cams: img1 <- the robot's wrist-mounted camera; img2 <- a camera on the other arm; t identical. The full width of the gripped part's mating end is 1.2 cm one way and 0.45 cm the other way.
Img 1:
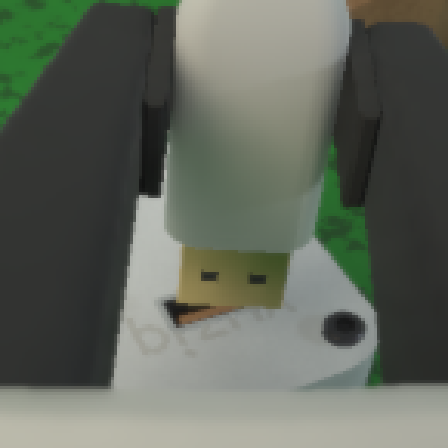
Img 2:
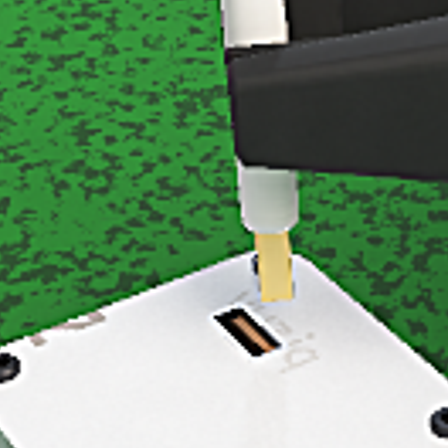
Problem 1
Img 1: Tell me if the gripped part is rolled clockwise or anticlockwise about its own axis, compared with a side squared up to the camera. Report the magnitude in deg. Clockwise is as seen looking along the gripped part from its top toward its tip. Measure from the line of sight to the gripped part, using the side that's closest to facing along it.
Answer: 4 deg anticlockwise

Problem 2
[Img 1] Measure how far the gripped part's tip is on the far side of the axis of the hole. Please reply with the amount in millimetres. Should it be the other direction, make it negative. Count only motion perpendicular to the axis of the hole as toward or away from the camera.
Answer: -5

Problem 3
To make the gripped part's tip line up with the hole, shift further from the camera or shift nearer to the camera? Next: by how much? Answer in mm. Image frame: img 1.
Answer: 5 mm further

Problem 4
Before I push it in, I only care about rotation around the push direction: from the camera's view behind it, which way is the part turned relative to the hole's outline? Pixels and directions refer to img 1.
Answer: Clockwise

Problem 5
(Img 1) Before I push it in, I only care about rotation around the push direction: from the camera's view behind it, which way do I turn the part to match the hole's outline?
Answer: Counterclockwise

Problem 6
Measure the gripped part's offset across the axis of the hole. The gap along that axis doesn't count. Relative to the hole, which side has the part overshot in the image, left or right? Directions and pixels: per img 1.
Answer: Right

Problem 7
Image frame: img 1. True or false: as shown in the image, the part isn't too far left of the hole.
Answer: True

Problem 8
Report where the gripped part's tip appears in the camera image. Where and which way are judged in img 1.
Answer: (229, 293)

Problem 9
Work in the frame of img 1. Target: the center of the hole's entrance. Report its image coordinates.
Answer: (213, 302)

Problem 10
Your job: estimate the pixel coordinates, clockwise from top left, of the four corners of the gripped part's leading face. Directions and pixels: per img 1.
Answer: (179, 276), (281, 282), (281, 310), (176, 303)

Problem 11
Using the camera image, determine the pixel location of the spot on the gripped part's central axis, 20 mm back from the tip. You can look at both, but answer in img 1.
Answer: (244, 178)

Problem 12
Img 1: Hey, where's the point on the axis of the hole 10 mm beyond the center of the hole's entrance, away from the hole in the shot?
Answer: (219, 253)

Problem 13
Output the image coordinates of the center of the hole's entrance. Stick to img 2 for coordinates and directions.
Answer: (247, 331)

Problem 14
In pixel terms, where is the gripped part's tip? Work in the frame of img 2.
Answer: (275, 277)

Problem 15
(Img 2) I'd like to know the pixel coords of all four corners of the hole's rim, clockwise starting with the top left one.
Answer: (212, 317), (240, 306), (283, 346), (254, 358)

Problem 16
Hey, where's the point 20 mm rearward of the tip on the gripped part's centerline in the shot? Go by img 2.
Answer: (264, 151)

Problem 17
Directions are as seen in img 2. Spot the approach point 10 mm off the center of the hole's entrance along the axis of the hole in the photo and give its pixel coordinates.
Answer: (241, 273)

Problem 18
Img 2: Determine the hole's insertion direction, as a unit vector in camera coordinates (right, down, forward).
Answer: [0.07, 0.74, 0.67]

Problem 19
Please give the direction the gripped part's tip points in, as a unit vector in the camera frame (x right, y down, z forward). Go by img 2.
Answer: [0.07, 0.75, 0.66]

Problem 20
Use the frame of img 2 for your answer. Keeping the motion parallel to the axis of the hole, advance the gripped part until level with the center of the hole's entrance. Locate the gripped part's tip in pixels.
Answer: (278, 322)

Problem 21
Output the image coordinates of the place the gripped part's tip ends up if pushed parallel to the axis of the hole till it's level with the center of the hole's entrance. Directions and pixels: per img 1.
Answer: (225, 330)

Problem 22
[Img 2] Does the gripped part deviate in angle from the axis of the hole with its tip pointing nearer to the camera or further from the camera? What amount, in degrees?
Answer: 0 deg
